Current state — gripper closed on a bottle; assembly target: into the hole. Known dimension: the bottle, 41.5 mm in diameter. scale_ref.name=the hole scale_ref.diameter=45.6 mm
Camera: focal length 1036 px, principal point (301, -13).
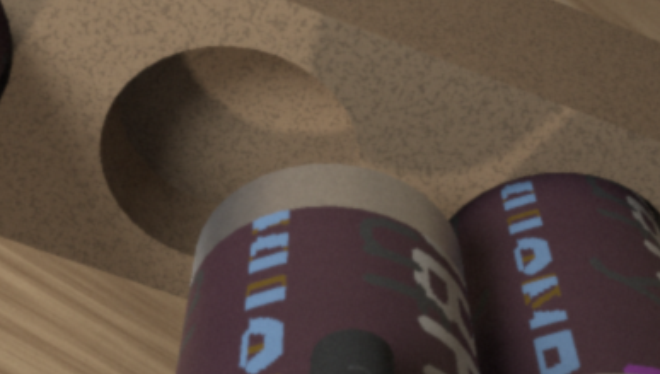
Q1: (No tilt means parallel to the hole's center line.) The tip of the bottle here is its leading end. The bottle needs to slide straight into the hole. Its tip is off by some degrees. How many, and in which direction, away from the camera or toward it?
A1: 3.2 degrees, toward the camera.
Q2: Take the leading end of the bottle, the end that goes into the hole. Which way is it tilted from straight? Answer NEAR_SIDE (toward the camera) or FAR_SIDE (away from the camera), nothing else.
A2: NEAR_SIDE
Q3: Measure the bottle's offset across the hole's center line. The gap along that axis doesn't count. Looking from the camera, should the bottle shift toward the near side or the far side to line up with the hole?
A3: Near side
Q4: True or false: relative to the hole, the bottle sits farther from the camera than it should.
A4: True
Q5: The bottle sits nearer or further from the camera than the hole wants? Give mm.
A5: Further, 2.3 mm.
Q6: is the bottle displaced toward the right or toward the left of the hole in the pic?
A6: toward the right
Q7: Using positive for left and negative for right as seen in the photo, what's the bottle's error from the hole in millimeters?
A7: -17.8 mm
